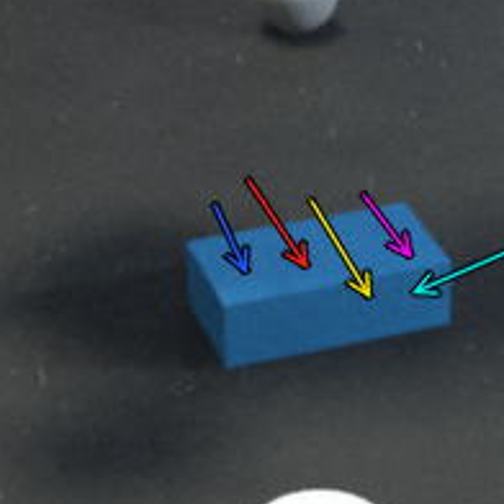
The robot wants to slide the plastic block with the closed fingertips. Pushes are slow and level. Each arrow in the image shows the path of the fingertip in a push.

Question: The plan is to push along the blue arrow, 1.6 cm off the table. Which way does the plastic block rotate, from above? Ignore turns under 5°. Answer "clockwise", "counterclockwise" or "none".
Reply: counterclockwise
